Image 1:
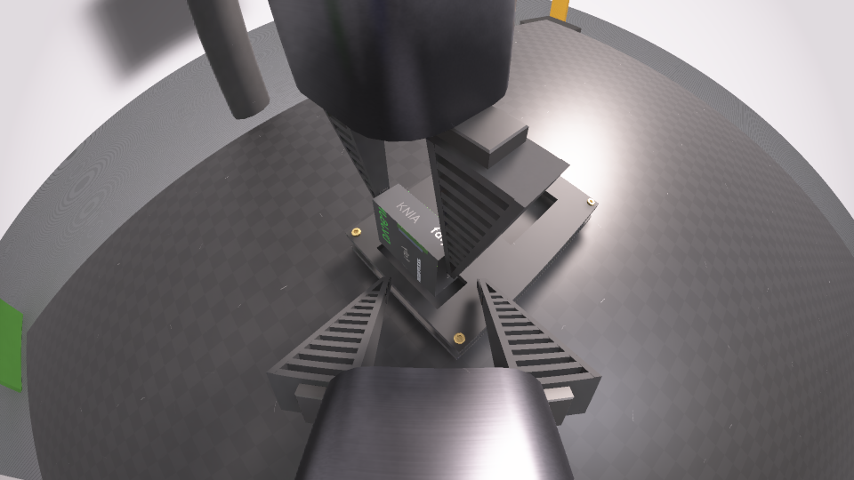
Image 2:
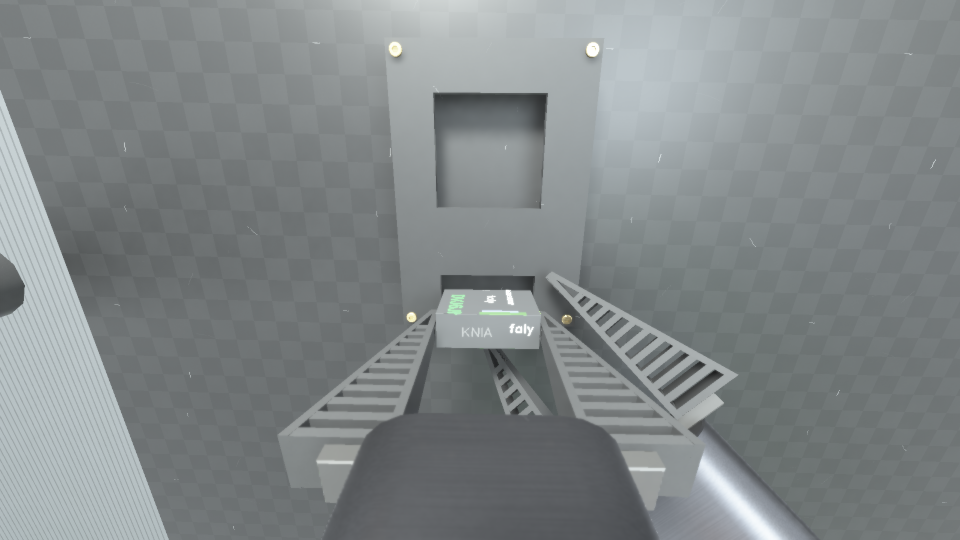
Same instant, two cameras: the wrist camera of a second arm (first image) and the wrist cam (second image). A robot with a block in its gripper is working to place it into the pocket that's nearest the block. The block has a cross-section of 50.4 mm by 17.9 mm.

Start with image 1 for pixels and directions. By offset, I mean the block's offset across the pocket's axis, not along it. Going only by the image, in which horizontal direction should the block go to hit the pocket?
Rightward

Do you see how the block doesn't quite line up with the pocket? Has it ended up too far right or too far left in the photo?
It's ended up too far left.

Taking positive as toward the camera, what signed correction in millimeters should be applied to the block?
-1.3 mm

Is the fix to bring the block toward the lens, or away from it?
Away from the lens, 1.3 mm.

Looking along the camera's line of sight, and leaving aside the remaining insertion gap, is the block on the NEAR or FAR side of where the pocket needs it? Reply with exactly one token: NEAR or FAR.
NEAR

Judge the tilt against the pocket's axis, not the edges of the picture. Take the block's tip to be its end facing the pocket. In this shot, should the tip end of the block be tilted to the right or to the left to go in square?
It should be tilted to the right.

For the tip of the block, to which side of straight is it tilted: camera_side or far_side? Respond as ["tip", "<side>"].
["tip", "camera_side"]

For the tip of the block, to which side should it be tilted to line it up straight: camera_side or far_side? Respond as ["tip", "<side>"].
["tip", "far_side"]

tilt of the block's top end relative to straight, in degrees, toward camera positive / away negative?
-1.8°
